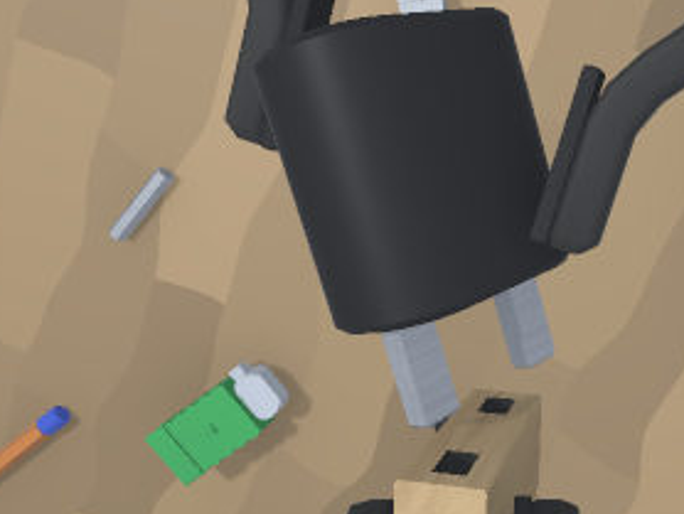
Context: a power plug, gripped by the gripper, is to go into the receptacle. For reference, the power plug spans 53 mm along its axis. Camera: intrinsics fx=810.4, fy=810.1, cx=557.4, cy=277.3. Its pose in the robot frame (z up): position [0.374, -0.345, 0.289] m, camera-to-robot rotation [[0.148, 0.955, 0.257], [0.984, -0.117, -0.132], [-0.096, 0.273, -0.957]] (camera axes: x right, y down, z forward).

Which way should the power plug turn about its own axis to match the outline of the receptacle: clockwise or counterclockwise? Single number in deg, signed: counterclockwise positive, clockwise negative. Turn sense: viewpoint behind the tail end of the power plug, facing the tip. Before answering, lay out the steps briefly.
Across its tip, its midline runs from (419,429) to (547,354)
Matched to the receptacle, that would run from (462,425) to (509,359)
So it's rolled about 30° clockwise
Answer: +30
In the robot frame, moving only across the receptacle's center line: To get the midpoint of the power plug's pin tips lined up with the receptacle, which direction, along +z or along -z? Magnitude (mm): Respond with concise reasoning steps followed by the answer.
Move right ≈ -1.4 mm, along [0.19, 0.97, -0.17]
Move to the far side ≈ -5.9 mm, along [0.05, -0.18, -0.98]
z: -1.4 × -0.17 + -5.9 × -0.98 = 6.0 mm
Answer: +z, 6.0 mm
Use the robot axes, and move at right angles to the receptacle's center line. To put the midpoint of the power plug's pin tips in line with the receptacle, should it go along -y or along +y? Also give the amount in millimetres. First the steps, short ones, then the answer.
Move right ≈ -1.4 mm, along [0.19, 0.97, -0.17]
Move to the far side ≈ -5.9 mm, along [0.05, -0.18, -0.98]
y: -1.4 × 0.97 + -5.9 × -0.18 = -0.3 mm
Answer: -y, 0.3 mm
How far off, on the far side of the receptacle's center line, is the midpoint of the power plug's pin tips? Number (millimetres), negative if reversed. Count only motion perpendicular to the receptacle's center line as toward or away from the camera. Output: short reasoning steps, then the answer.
Tip at (488,388), receptacle at (478,431)
Gap along the axis ≈ 4.4 mm
Pushed straight in, it lands at (488,416)
Its miss has a component of 15.1 px to the far side
Scale that way ≈ 2.55 px/mm
Offset = 15.1 / 2.55 = 5.9 mm
Answer: +5.9
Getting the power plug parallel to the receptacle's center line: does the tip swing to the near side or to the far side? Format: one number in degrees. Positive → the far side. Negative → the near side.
+3
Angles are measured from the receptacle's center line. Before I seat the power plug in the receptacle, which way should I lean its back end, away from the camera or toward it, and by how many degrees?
Toward the camera, by 3 degrees.
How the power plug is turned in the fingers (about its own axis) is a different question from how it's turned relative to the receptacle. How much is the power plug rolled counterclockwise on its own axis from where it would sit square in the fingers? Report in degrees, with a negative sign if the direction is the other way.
-29
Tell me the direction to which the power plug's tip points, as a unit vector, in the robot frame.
[0.99, 0.12, 0.07]
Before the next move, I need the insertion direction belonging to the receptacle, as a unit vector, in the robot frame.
[0.98, -0.18, 0.08]
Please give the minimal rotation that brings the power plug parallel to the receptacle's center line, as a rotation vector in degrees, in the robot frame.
[1, 0, -17]
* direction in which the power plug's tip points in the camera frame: [0.26, 0.95, 0.17]
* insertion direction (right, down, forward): [-0.04, 0.98, 0.20]
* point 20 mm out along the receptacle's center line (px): (481,296)
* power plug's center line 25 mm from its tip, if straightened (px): (493,224)
